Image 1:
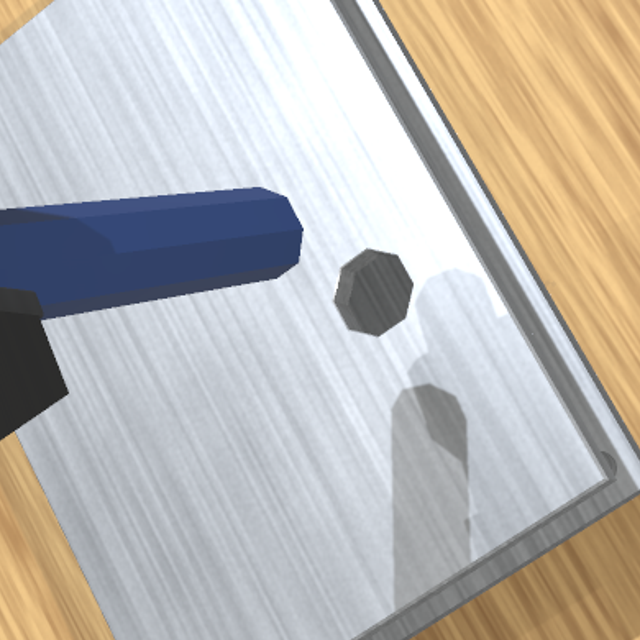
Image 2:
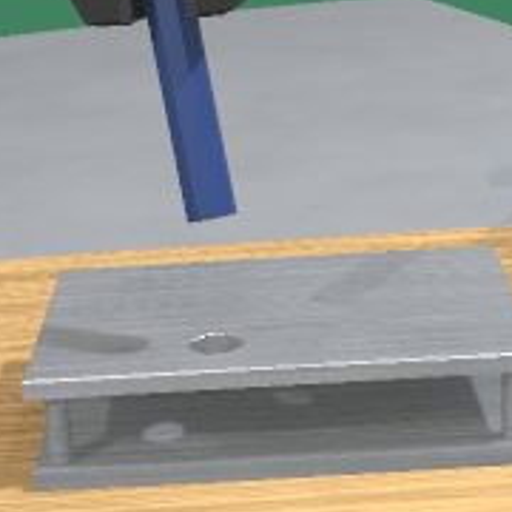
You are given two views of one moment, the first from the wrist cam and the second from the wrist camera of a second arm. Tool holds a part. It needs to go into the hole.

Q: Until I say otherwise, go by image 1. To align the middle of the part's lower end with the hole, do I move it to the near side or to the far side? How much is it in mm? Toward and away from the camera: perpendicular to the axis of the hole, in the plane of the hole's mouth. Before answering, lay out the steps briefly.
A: Image 1: tip at x=268, y=233, hole at x=372, y=292
Image 2: tip at x=212, y=217, hole at x=216, y=343
Let g be the gap along the axis, d the offset away from image 1's camera, and s the offset downward in image 1
s ≈ -2.7 mm
In image 1 it looks 12.6 mm out along the axis: 0.49 g + 0.87 d + 0.01 s = 12.6
In image 2 it looks 24.6 mm out along the axis: 0.94 g + 0.21 d + 0.27 s = 24.6
Solving: g = 27.1 mm, d = -0.8 mm
Answer: 0.8 mm to the far side
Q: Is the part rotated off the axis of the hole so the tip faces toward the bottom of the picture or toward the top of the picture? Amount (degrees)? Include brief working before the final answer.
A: Tip at x=268, y=233
30 mm back along its center line: x=35, y=263
If it were straight, that would be at x=78, y=164
The difference has a component of 108.4 px toward the bottom of the picture
At about 11.18 px/mm, that's 108.4 / 11.18 = 9.7 mm
Its tail end leans asin(9.7 / 30) = 19° that way, so its tip points toward the top of the picture
Answer: 19° up
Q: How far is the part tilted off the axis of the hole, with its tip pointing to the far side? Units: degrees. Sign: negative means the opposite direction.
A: -6
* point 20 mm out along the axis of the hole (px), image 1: x=290, y=265
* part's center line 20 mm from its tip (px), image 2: x=192, y=118
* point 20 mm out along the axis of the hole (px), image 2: x=209, y=249
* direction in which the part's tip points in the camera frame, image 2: [0.19, 0.98, 0.07]
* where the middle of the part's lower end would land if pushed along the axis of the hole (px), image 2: x=221, y=347
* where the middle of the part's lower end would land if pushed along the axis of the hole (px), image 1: x=384, y=274
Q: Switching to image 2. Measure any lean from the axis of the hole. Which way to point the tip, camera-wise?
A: Away from the camera.
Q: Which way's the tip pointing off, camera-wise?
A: Toward the camera.
